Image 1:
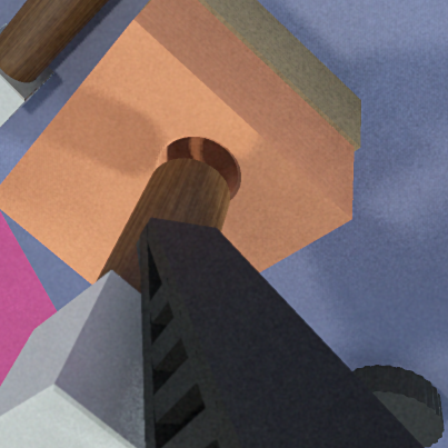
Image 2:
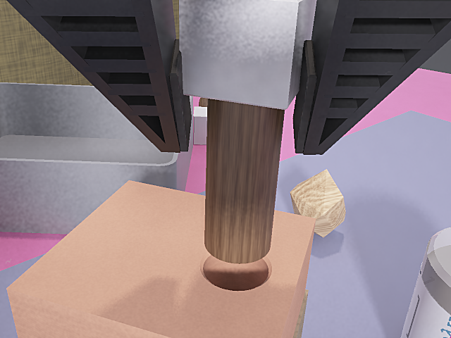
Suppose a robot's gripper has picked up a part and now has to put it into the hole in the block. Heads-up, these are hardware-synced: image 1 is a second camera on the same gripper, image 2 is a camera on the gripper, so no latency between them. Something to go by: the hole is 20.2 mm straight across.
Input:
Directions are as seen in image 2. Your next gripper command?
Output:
It's lined up and straight, so slide it straight in.
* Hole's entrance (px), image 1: [196, 174]
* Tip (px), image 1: [188, 193]
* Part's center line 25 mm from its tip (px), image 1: [160, 261]
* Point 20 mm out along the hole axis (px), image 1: [176, 221]
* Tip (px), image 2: [237, 242]
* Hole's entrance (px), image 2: [236, 266]
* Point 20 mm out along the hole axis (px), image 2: [239, 210]
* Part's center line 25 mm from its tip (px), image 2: [242, 167]
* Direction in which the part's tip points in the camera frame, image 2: [-0.04, 0.89, 0.46]
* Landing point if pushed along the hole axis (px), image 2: [236, 266]
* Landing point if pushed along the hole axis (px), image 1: [196, 174]
